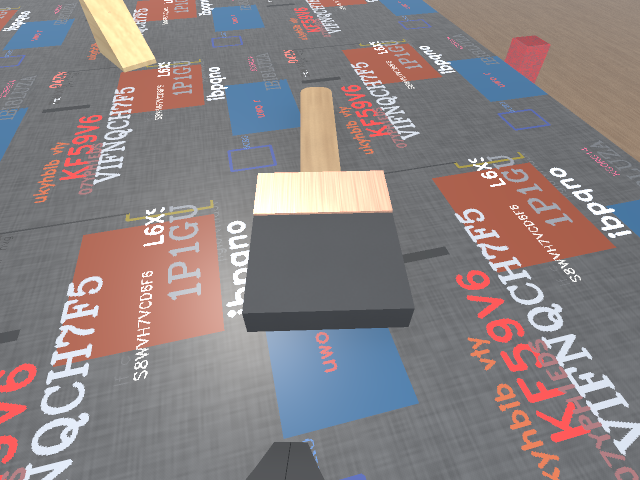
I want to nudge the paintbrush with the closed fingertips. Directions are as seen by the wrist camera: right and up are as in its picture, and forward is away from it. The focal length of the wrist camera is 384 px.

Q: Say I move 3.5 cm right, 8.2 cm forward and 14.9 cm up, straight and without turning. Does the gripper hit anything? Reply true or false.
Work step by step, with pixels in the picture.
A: Path of the gripper's tip: (291, 450) to (377, 45)
Height above the table: 0.6 cm to 4.6 cm
Nothing is in the way.
Answer: false
